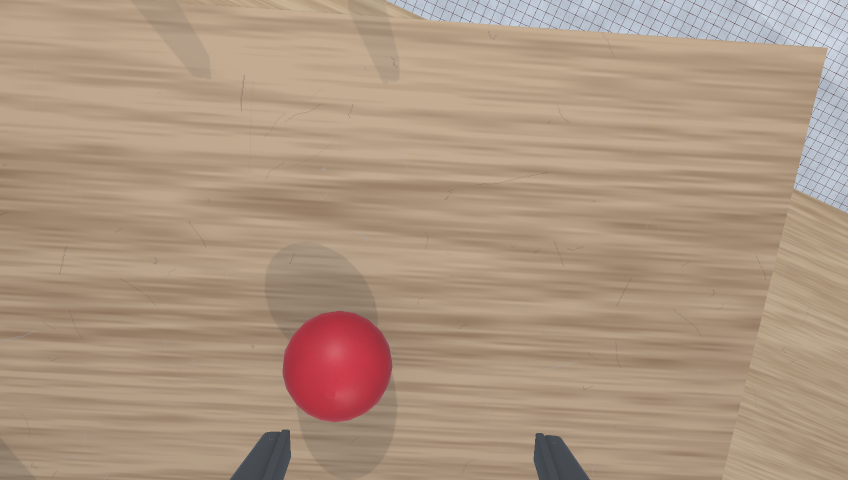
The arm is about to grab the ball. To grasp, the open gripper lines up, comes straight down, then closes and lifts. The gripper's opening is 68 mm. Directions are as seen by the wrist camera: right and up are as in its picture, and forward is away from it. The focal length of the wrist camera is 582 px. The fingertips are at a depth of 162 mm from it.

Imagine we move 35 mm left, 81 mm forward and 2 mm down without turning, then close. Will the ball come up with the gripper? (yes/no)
no
